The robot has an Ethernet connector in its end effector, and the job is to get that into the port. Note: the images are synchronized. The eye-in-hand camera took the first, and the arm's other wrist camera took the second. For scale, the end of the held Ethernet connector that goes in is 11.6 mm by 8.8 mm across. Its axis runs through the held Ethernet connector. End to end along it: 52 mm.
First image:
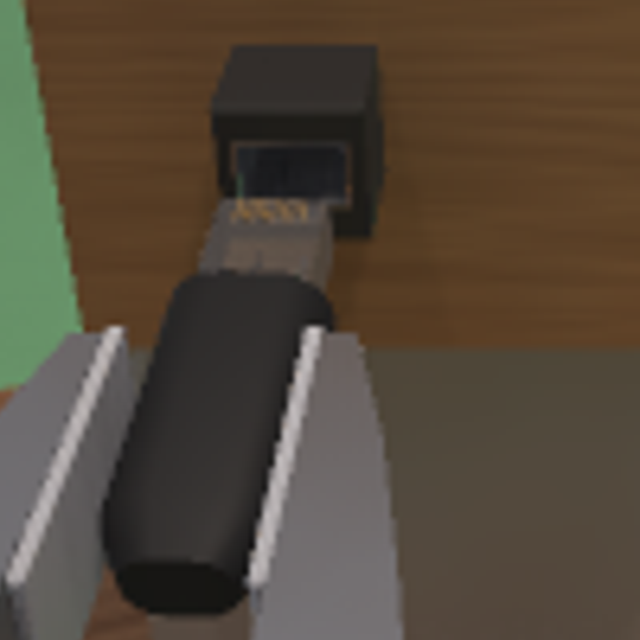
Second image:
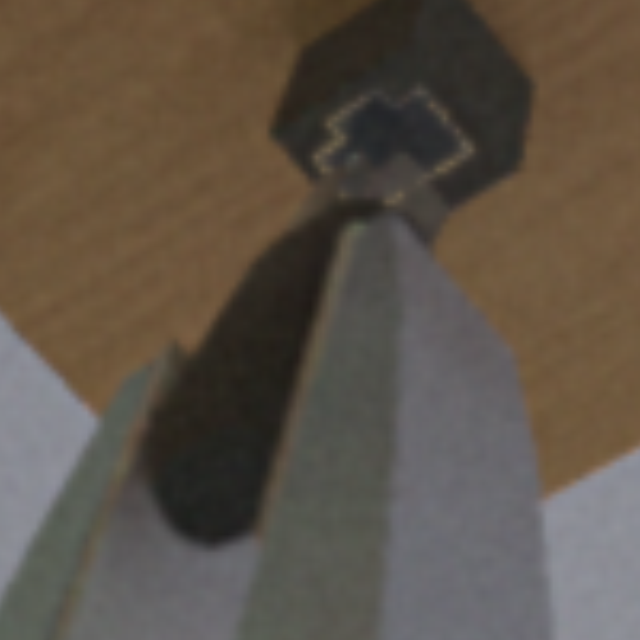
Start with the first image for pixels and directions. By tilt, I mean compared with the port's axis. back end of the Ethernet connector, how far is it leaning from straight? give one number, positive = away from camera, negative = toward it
+10°
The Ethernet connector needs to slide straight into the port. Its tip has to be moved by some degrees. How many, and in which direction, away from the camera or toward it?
10 degrees, away from the camera.
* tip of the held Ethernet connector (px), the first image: (278, 222)
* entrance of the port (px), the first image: (292, 176)
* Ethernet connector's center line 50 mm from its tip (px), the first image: (183, 568)
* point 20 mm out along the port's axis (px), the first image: (267, 263)
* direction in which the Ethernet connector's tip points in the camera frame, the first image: [0.05, -0.69, 0.72]
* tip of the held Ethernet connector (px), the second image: (376, 213)
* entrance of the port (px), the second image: (393, 153)
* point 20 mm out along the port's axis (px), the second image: (361, 266)
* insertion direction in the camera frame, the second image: [0.00, -0.57, 0.82]
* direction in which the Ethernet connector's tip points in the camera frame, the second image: [0.05, -0.43, 0.90]
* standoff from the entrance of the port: 11.1 mm
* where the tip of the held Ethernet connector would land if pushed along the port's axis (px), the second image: (393, 153)
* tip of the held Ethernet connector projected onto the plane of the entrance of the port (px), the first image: (291, 175)
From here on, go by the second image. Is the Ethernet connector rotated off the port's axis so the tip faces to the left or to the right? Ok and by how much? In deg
right, 5°
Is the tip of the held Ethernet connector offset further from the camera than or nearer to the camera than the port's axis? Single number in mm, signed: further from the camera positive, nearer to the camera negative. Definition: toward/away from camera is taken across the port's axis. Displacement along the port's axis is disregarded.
-0.1
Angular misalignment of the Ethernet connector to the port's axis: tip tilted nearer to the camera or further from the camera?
further
